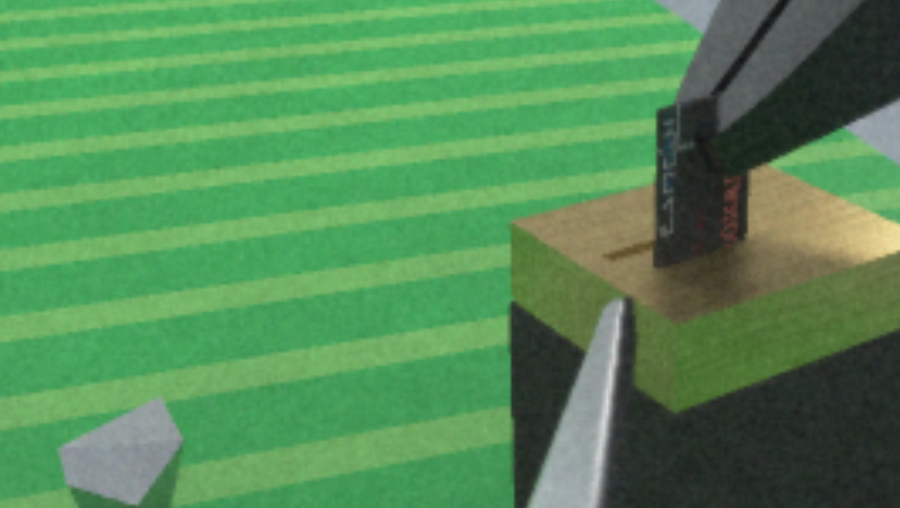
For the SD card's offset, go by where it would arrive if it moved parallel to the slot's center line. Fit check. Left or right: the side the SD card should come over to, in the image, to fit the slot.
Left

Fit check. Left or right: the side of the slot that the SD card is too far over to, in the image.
Right

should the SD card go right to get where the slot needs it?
no

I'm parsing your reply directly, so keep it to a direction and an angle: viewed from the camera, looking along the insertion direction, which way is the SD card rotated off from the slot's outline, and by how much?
counterclockwise 7°

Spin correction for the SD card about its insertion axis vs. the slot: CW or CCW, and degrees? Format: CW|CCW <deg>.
CW 7

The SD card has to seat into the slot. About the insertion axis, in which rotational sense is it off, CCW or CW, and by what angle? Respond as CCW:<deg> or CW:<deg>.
CCW:7

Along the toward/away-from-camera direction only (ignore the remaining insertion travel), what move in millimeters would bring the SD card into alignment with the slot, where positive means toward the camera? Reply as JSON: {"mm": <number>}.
{"mm": -5.8}
